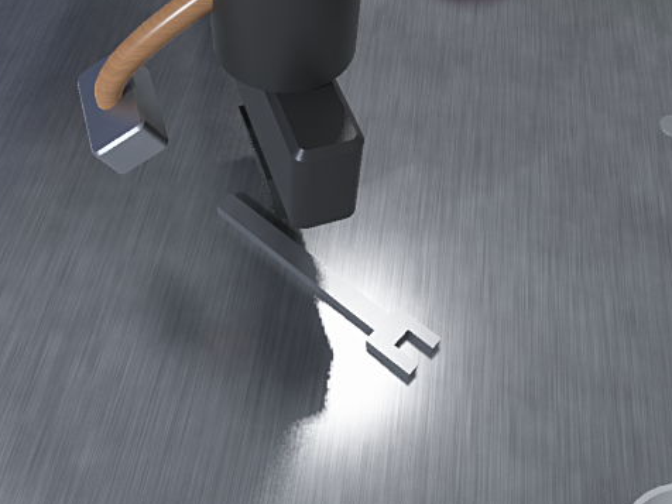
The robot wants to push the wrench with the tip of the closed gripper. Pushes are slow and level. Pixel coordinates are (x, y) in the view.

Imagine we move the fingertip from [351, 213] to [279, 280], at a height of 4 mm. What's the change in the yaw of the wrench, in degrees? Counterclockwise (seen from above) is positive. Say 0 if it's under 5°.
26
